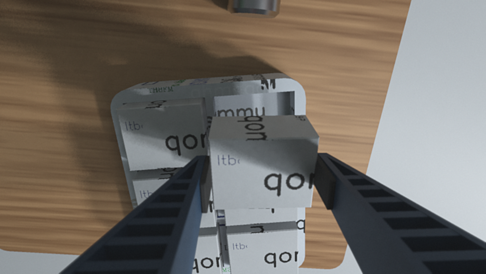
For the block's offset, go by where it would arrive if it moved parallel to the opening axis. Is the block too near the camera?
No

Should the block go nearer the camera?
Yes

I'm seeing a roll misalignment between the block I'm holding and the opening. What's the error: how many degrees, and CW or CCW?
3° CW

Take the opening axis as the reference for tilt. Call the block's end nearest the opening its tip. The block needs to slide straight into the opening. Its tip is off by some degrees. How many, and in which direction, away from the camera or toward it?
6 degrees, toward the camera.

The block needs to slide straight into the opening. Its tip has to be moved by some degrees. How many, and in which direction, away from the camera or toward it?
6 degrees, away from the camera.

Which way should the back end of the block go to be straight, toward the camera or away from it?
Toward the camera, by 6°.
